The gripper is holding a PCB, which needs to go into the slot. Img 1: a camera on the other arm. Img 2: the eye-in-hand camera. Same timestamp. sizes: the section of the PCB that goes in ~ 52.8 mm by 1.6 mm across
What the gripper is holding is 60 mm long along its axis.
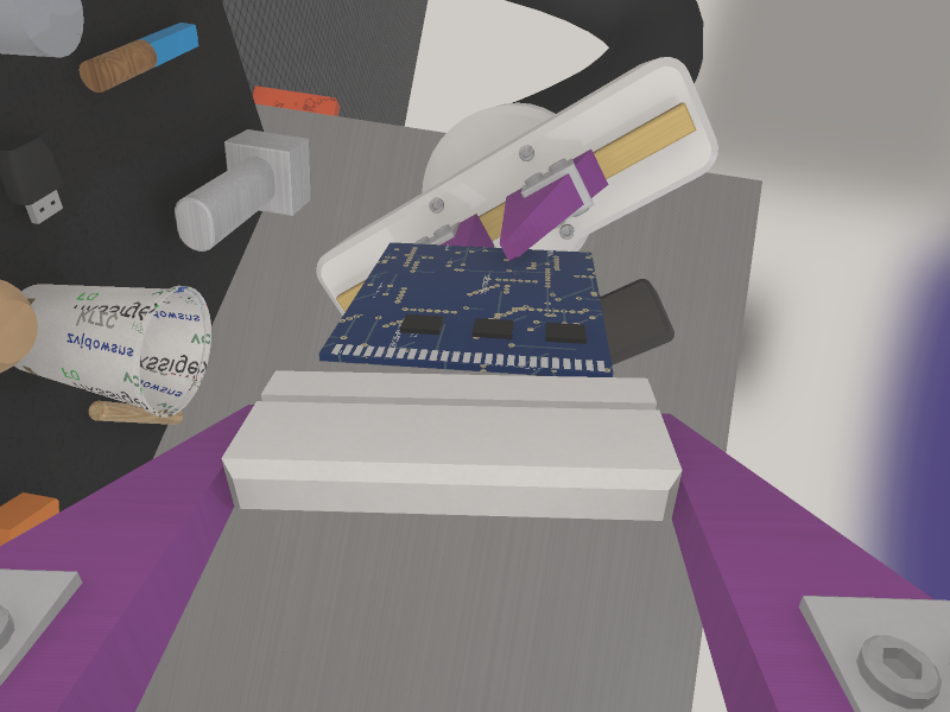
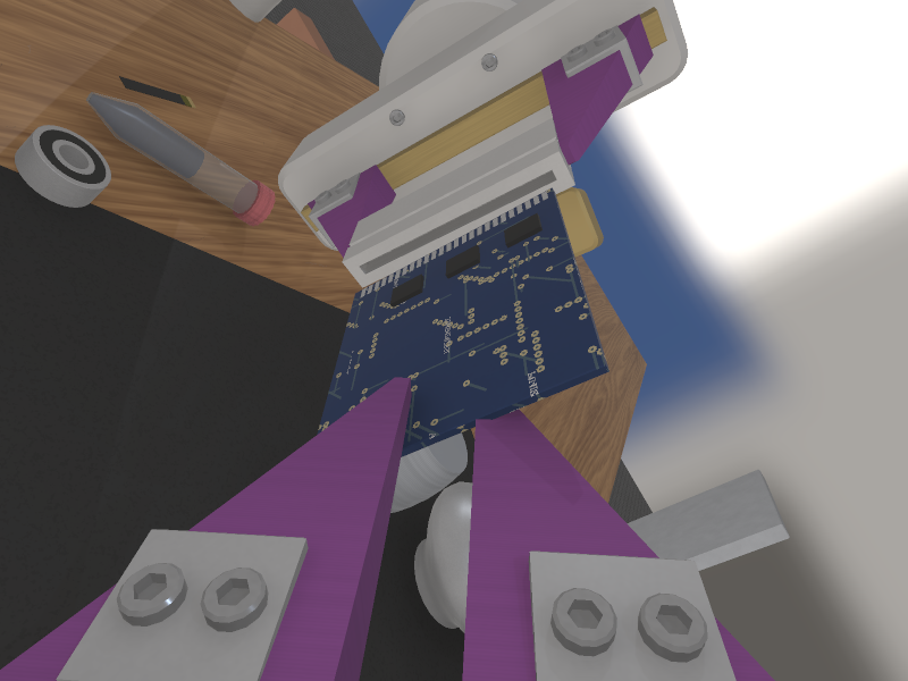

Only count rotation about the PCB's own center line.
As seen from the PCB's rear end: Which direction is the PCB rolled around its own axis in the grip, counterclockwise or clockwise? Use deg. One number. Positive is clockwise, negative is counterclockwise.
-31.3
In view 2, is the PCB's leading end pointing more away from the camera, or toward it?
Away
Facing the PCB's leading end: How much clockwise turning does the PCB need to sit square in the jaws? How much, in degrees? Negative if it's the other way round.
-31.3
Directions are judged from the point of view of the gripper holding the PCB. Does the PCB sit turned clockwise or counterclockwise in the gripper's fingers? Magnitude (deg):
31.3° counterclockwise
